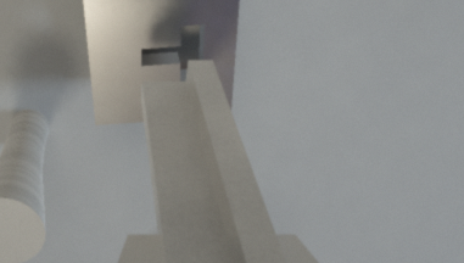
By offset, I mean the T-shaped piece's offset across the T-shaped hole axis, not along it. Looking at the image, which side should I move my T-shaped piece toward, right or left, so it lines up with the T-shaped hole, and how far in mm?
Right, 1.5 mm
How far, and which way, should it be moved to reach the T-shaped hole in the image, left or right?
1.5 mm right
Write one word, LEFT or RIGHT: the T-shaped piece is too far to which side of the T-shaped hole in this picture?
LEFT
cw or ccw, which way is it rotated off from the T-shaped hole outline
cw
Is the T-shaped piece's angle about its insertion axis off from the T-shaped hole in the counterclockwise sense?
No.
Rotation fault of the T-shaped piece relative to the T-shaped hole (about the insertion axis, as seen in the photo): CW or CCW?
CW
